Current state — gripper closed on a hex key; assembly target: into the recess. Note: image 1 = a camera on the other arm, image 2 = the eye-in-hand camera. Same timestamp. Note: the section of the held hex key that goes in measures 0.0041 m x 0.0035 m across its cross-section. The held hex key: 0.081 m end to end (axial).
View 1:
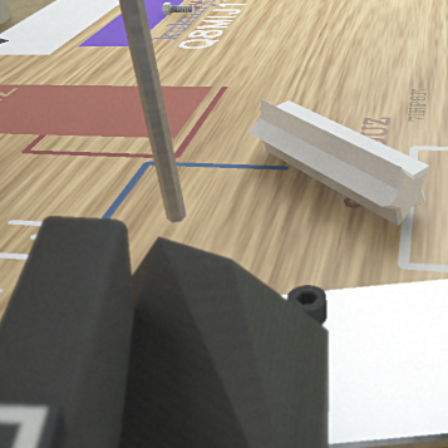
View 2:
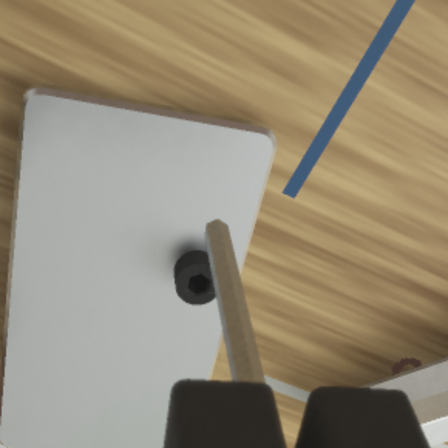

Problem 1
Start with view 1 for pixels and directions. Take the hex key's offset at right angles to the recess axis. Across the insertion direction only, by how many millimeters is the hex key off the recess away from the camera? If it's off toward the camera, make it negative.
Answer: -3.8 mm

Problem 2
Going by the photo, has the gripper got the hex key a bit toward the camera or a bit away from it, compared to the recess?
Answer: A bit toward the camera, 3.8 mm.

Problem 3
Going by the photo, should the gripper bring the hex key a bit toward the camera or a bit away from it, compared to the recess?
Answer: A bit away from the camera, 3.8 mm.

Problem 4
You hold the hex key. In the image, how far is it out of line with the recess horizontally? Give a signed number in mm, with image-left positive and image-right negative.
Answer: +26.3 mm

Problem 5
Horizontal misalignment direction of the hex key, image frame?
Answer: left

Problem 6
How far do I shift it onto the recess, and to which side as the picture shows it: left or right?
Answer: 26.3 mm to the right
